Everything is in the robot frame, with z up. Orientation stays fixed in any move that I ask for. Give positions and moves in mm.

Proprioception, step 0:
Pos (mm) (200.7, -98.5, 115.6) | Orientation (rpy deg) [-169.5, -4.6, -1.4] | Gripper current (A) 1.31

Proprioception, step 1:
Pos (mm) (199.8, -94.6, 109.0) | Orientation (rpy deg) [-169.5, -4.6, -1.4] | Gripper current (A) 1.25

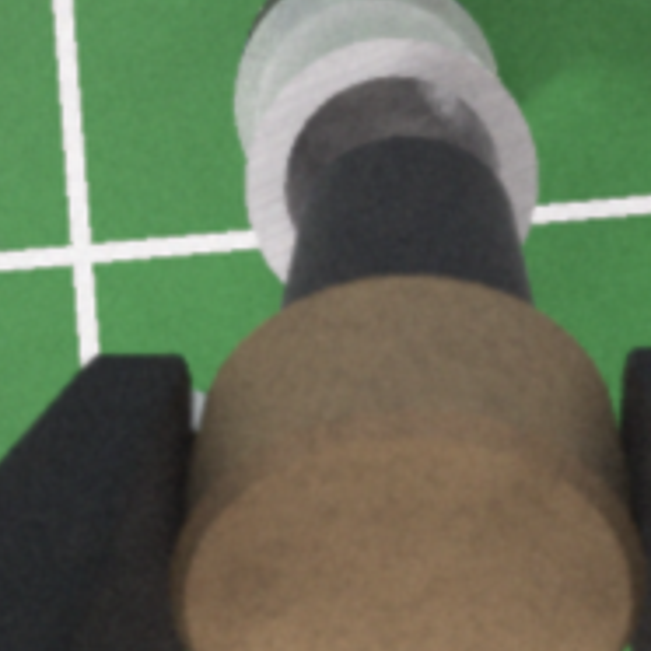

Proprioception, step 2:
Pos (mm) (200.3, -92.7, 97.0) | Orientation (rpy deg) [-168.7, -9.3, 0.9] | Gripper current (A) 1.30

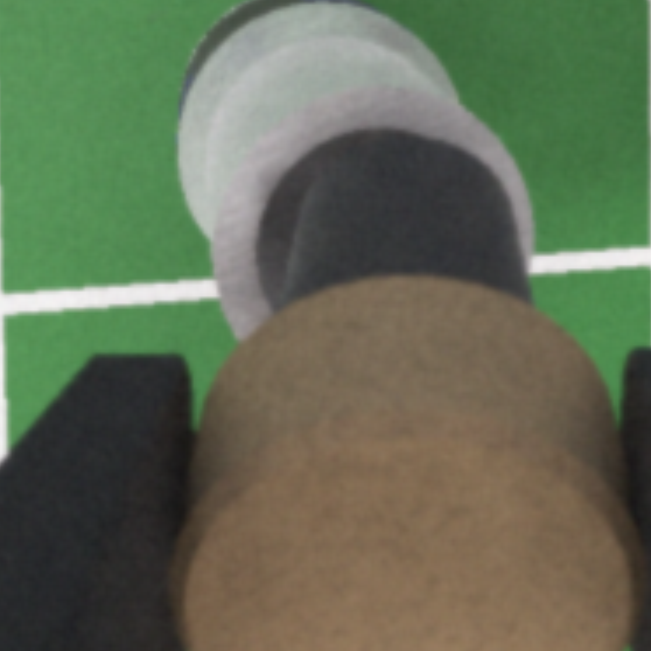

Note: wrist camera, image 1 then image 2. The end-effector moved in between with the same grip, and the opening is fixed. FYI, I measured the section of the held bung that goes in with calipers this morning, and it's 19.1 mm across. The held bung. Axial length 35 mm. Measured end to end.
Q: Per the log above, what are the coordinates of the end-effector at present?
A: (200.3, -92.7, 97.0)
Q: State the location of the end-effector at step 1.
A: (199.8, -94.6, 109.0)
